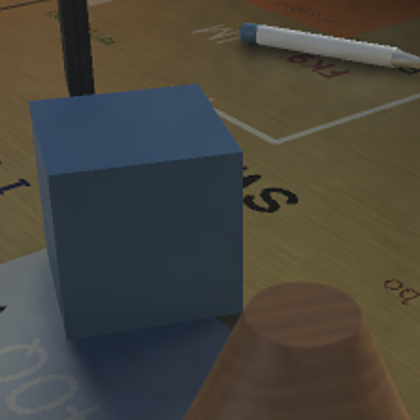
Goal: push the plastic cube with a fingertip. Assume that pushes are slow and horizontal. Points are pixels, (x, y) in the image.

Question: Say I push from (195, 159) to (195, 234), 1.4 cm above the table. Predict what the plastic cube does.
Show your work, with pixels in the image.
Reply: In the image, it goes mostly down.
The center of mass is at (135, 206). Projected to the push's height, it's at (137, 234).
The push's line passes right of the center of mass.
Pushing down, right of the center of mass, turns it clockwise.
Answer: It slides, and turns clockwise by about 40° (seen from above).
